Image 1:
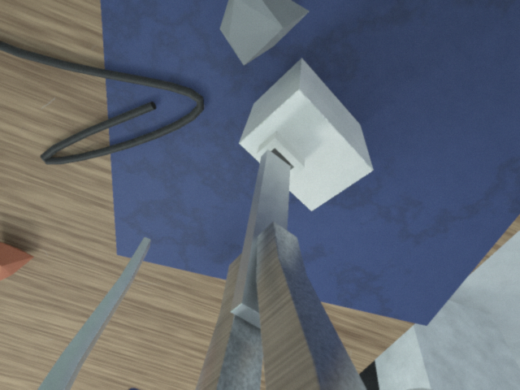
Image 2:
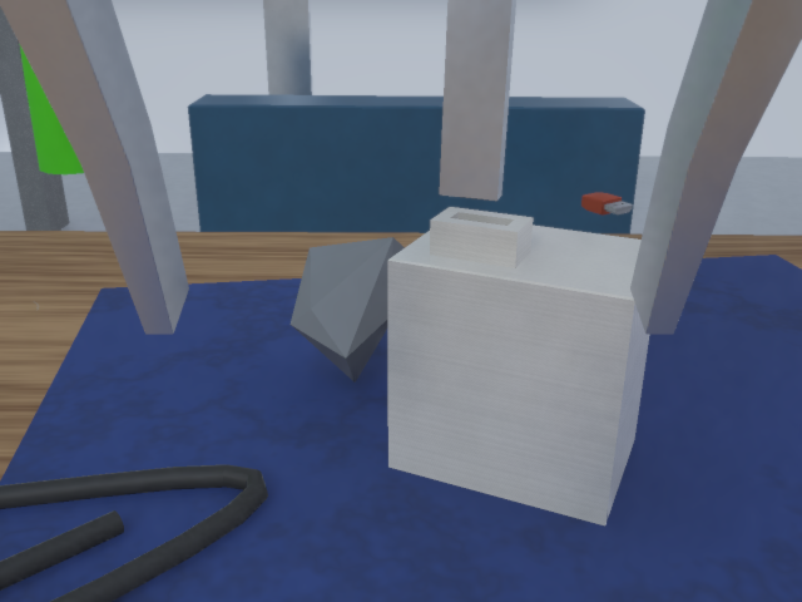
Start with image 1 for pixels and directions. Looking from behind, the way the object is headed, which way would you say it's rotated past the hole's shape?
Counterclockwise.
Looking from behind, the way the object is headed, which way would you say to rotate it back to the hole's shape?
Clockwise.
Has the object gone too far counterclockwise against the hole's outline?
Yes
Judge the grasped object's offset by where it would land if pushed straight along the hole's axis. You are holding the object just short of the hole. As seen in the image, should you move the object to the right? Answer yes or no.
Yes
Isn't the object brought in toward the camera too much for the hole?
Yes
